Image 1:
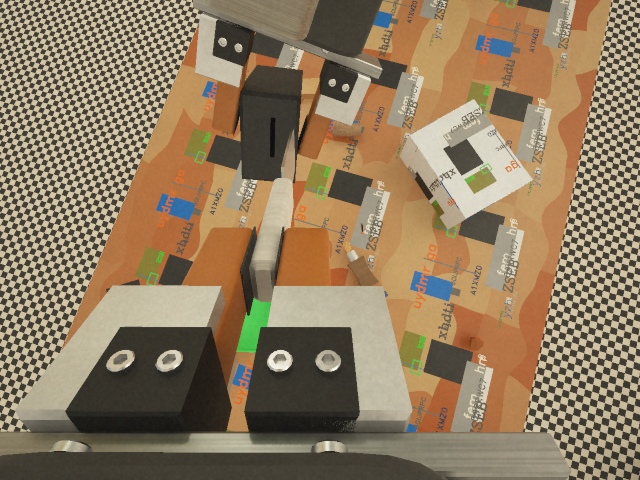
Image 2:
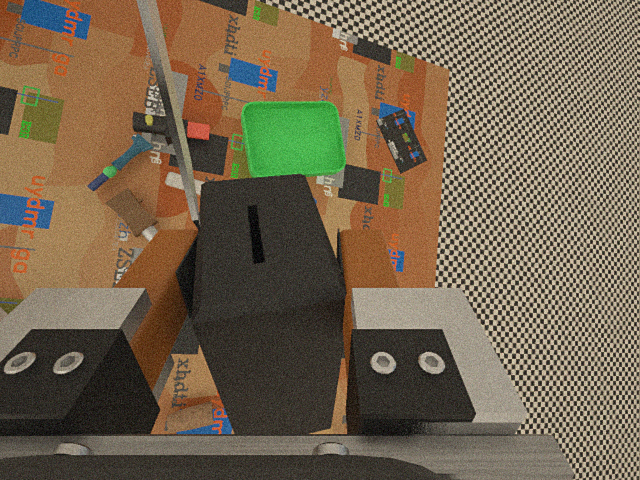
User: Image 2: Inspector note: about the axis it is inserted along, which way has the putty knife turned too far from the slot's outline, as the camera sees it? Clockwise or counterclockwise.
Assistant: counterclockwise
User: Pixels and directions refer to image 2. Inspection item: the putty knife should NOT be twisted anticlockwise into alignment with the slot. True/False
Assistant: True
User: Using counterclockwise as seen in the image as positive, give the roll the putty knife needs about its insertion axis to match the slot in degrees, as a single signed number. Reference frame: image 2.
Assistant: -6.0
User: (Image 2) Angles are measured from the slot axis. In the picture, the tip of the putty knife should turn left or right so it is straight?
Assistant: right
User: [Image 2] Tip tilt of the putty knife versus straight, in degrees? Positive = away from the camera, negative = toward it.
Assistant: +3.1°
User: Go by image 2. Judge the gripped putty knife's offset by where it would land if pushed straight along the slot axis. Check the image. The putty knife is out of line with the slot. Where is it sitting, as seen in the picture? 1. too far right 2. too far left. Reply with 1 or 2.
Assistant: 2
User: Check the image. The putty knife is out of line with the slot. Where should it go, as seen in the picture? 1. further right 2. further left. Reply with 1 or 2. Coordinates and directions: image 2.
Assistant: 1
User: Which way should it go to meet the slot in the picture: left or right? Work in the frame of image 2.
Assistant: Right
